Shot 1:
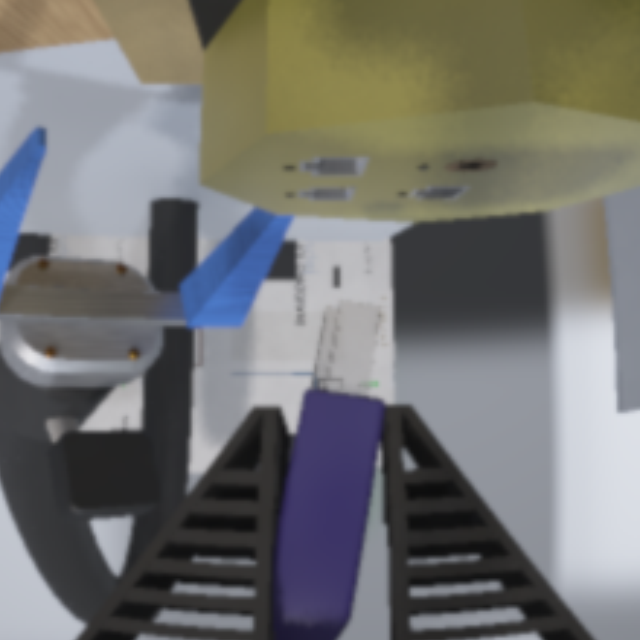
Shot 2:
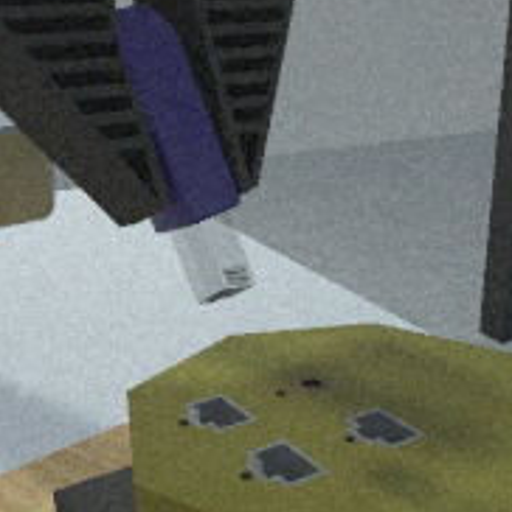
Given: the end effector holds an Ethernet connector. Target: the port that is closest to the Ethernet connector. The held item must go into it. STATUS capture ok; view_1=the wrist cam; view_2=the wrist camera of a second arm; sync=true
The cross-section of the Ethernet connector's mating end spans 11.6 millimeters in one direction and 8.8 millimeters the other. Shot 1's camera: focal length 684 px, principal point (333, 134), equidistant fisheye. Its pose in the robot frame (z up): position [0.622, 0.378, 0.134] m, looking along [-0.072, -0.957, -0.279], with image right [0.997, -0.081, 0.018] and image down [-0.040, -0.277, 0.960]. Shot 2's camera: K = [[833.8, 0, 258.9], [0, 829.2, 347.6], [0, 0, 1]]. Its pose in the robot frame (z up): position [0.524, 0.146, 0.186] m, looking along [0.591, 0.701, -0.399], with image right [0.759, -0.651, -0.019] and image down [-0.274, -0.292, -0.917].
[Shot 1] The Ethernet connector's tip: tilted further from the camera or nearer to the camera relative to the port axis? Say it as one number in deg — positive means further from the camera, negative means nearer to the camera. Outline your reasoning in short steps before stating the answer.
If it were straight, the Ethernet connector would be seen about 89° from end-on
It's seen about 70° from end-on
Its tail end leans 89 - 70 = 19° nearer to the camera, so its tip points further from the camera
So: 19

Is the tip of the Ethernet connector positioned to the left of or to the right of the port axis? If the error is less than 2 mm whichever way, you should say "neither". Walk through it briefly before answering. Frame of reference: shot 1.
Tip at (359, 315), port at (339, 166)
Gap along the axis ≈ 25.0 mm
Pushed straight in, it lands at (355, 166)
Its miss has a component of 16.8 px to the right
Scale that way ≈ 5.93 px/mm
Offset = 16.8 / 5.93 = 2.8 mm
So: Right

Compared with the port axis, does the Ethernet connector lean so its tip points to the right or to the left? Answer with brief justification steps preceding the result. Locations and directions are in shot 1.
Tip at (359, 315)
50 mm back along its center line: (305, 624)
If it were straight, that would be at (364, 604)
The difference has a component of 56.3 px to the left
At about 6.53 px/mm, that's 56.3 / 6.53 = 8.6 mm
Its tail end leans asin(8.6 / 50) = 10° that way, so its tip points to the right
So: Right
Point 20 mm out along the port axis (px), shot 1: (341, 285)
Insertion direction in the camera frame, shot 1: [-0.02, -0.96, 0.28]
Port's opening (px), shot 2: (220, 412)
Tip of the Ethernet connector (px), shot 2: (227, 293)
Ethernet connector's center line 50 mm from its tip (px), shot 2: (125, 35)
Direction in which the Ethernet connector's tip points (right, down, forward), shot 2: [0.35, 0.91, 0.23]
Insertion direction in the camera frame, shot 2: [0.02, 0.92, 0.40]
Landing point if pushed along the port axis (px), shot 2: (231, 408)

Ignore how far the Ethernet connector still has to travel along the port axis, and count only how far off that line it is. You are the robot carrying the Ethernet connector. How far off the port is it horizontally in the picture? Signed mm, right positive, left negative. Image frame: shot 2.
+2.3 mm

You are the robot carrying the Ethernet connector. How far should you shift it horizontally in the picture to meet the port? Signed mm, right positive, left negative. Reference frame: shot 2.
-2.3 mm
